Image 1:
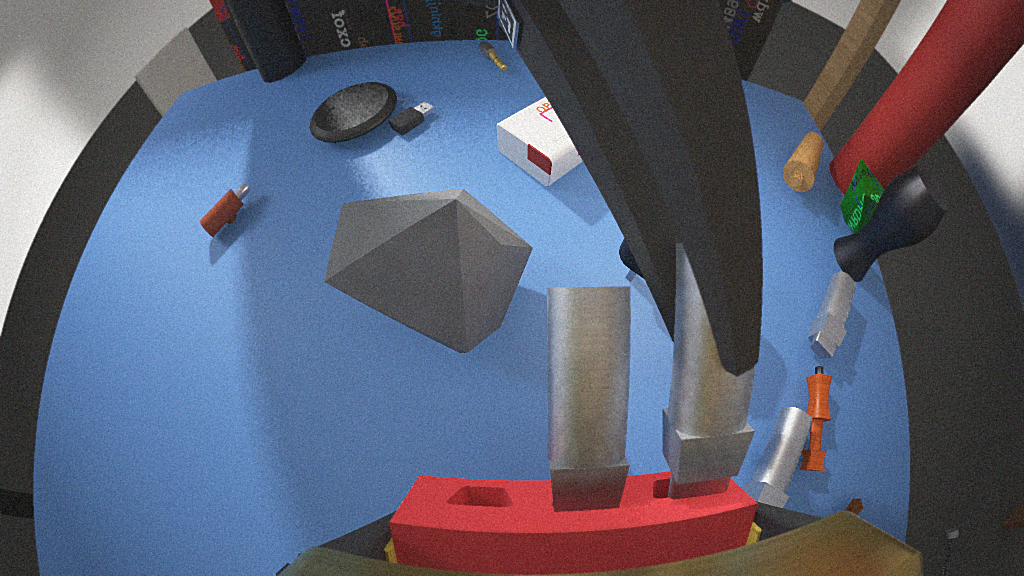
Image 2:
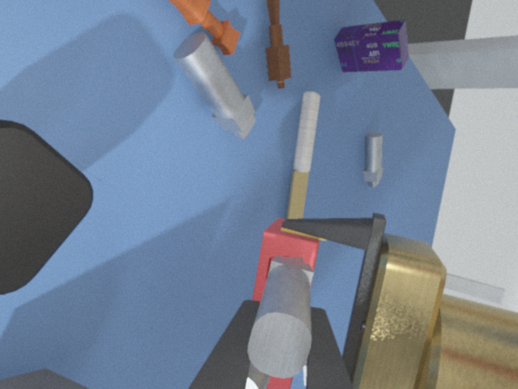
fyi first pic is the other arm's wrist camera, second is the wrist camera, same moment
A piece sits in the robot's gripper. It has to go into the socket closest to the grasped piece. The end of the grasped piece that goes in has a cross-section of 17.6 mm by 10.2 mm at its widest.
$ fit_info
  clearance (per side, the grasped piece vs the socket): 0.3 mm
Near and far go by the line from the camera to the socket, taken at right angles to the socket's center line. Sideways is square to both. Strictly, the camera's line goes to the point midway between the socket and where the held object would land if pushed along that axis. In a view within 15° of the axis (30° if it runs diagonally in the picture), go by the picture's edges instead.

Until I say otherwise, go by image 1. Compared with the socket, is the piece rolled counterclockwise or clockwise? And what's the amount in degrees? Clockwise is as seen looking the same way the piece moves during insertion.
Clockwise, 4°
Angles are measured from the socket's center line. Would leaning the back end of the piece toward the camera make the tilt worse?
Yes
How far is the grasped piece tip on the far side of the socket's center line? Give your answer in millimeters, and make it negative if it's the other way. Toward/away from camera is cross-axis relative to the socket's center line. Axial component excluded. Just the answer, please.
-4.1
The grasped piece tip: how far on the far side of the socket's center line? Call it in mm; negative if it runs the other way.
-4.1
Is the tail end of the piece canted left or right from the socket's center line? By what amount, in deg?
Right, 2°
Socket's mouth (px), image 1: (678, 486)
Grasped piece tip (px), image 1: (694, 486)
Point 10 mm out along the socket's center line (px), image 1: (682, 456)
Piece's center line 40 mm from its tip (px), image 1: (715, 349)
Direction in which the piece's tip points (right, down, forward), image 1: [0.03, 1.00, 0.09]
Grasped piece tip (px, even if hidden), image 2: (289, 271)
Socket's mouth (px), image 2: (277, 271)
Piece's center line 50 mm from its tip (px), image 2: (282, 320)
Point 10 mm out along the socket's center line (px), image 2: (274, 277)
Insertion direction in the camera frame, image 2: [0.23, -0.10, 0.97]
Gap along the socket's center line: 2.6 mm
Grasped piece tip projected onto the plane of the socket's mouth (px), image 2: (289, 269)
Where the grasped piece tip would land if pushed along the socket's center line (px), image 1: (692, 494)
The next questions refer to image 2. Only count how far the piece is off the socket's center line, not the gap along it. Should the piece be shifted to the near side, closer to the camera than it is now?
No
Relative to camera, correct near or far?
Far
